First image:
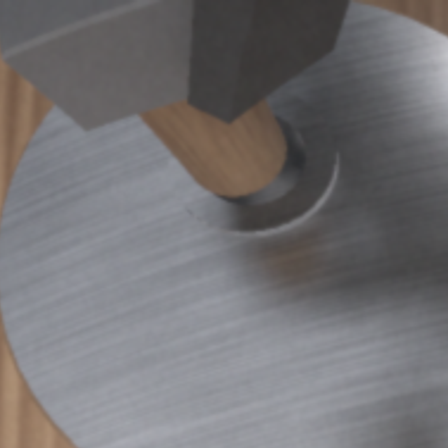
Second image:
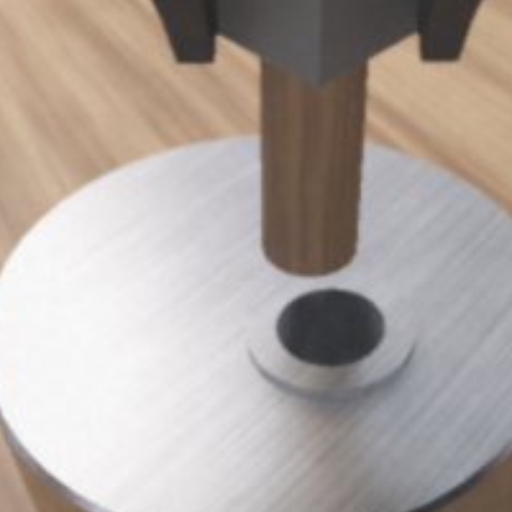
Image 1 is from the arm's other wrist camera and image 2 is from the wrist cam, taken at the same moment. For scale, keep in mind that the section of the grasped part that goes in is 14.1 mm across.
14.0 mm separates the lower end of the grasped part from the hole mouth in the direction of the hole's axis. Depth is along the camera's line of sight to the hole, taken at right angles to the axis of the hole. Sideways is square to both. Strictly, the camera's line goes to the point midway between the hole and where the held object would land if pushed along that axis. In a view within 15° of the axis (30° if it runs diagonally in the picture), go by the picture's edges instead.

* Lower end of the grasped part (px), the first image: [235, 152]
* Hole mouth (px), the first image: [250, 157]
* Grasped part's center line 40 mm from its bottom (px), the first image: [142, 19]
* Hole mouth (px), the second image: [330, 326]
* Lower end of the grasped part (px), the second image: [309, 244]
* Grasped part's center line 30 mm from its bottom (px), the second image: [313, 72]
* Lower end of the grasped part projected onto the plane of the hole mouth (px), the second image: [312, 310]
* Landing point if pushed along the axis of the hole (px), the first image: [253, 182]

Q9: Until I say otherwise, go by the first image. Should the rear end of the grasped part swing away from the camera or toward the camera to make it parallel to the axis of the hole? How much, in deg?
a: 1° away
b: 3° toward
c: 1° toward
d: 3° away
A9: b

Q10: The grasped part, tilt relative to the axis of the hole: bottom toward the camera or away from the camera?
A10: Toward

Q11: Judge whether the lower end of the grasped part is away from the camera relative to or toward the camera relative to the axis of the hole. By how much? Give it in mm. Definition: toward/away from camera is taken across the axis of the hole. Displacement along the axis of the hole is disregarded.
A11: Toward, 4.2 mm

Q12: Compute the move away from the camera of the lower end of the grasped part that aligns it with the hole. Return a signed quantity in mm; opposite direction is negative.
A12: 4.2

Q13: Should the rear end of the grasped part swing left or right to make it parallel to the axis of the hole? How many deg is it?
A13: Right, 1°
